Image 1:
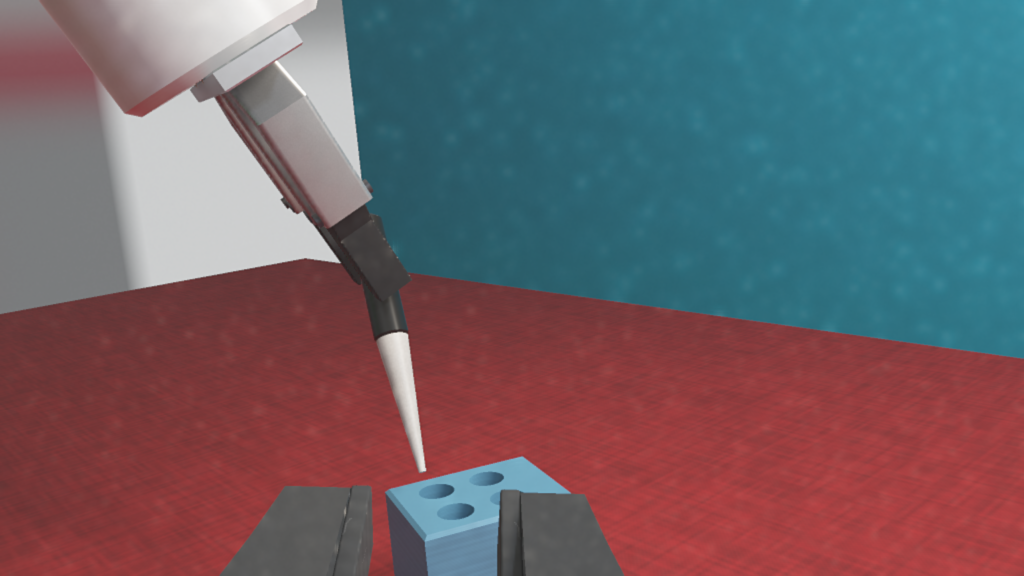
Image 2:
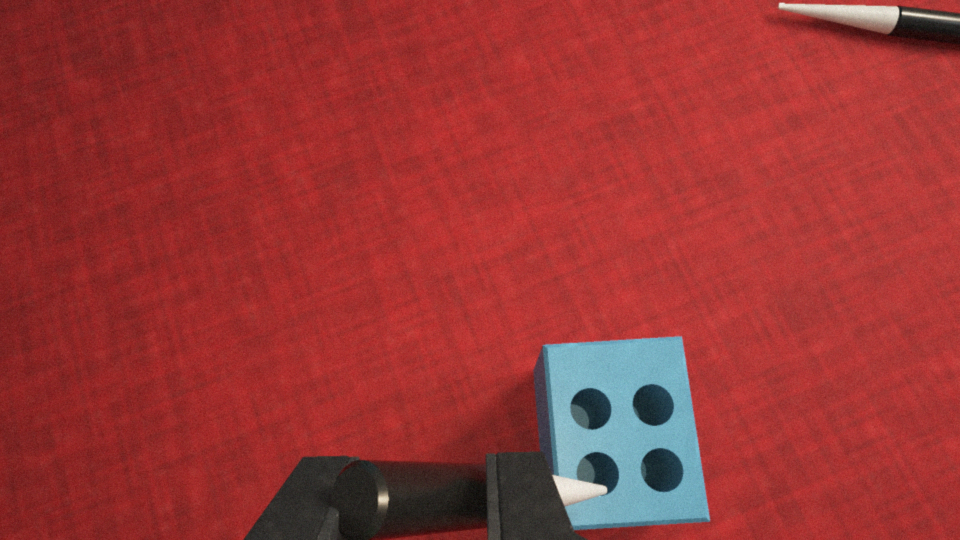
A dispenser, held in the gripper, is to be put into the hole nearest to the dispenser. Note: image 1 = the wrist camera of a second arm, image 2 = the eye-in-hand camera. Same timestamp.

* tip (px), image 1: (422, 472)
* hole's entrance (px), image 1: (436, 491)
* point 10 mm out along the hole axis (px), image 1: (433, 461)
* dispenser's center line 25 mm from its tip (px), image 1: (405, 397)
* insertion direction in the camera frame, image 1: [0.08, 0.98, 0.20]
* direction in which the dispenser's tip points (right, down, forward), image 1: [0.26, 0.91, -0.33]
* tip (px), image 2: (603, 490)
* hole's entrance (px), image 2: (597, 473)
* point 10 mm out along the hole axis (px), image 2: (603, 473)
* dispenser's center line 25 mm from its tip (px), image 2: (558, 492)
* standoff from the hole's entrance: 7.5 mm
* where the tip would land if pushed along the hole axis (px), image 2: (598, 489)
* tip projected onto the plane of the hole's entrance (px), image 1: (424, 494)
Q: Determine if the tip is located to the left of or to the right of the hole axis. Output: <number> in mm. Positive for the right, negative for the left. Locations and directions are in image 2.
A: 0.0
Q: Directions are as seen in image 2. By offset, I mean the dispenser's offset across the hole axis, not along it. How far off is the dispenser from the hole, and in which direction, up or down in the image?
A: 4.0 mm down
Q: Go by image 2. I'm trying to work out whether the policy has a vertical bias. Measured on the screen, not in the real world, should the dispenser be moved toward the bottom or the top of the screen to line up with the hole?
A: Top
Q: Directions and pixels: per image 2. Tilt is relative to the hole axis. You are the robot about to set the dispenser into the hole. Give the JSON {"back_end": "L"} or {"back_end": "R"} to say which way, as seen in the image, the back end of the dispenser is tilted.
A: {"back_end": "L"}
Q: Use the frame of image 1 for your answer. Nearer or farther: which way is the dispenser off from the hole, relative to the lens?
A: Nearer
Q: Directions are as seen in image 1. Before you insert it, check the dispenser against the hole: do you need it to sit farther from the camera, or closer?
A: Farther
